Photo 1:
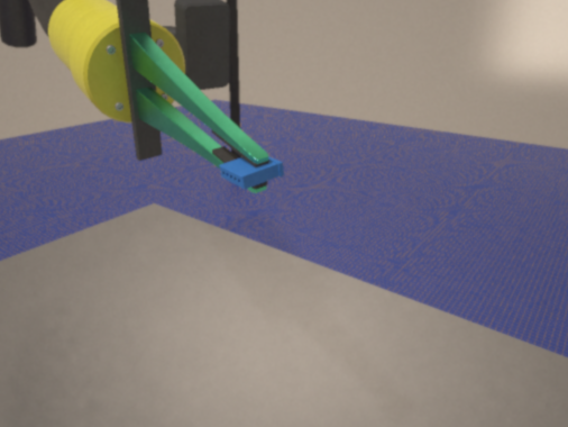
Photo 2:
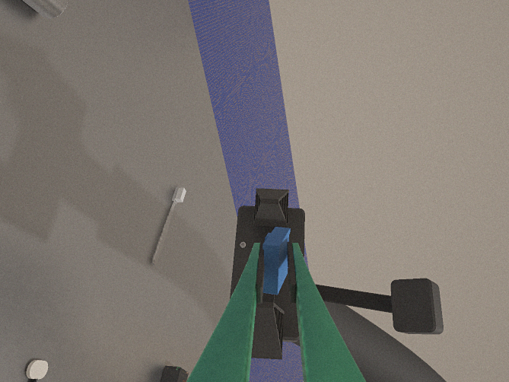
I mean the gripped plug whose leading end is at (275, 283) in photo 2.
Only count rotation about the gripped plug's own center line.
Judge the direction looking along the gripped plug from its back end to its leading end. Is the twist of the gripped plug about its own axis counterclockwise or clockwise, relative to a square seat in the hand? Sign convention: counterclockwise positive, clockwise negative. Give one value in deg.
-13
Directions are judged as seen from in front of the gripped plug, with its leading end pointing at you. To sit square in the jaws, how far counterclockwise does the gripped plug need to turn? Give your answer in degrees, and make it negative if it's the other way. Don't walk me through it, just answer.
-13
